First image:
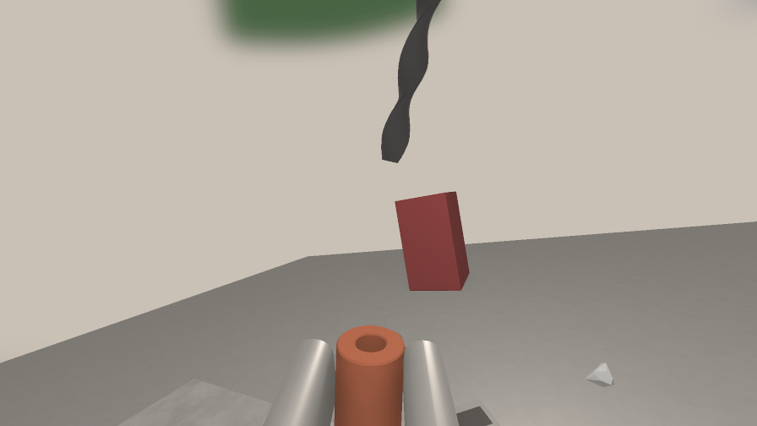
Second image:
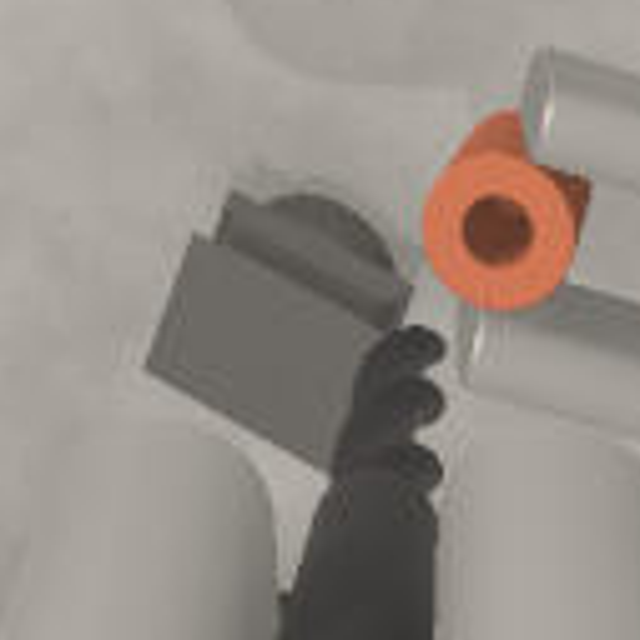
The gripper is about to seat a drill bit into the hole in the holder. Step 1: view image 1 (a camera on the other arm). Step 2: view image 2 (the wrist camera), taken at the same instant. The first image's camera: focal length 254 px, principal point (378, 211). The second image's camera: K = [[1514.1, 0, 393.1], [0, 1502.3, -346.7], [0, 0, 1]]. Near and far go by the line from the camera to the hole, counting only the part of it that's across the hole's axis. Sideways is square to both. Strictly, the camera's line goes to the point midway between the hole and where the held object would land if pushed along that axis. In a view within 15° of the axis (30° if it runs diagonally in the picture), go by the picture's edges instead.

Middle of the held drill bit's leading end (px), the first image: (389, 161)
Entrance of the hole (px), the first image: (370, 341)
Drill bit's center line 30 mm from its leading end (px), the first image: (418, 40)
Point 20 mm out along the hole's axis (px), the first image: (373, 269)
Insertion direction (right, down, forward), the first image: [-0.04, 1.00, 0.06]
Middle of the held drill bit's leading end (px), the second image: (406, 353)
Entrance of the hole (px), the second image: (497, 233)
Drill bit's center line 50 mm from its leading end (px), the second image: (374, 544)
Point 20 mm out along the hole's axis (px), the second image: (470, 289)
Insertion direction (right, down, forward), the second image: [0.21, 0.08, 0.97]
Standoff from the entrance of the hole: 48.9 mm
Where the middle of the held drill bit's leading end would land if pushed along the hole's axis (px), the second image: (489, 200)
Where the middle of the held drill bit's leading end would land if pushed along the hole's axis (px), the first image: (383, 338)
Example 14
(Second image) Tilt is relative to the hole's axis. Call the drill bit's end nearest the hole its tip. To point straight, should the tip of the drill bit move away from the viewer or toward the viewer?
toward
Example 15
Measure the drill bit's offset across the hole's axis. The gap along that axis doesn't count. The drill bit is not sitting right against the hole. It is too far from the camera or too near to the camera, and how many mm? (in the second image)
Too near to the camera, by 2.9 mm.
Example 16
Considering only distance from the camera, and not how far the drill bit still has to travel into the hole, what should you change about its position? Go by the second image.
Move it farther from the camera
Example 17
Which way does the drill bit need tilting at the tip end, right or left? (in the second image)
Right
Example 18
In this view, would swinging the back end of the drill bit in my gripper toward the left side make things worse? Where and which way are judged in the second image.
No
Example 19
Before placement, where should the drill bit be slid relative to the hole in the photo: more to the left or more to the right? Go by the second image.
It should be slid more to the right.
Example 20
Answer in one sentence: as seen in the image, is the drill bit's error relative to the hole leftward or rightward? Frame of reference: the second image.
Its error is leftward.
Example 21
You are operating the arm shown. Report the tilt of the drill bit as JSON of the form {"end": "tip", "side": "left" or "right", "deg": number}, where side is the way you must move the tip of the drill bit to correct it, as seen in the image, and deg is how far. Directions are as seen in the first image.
{"end": "tip", "side": "right", "deg": 12}
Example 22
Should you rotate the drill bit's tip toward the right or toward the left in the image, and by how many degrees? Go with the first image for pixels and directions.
Toward the right, 12°
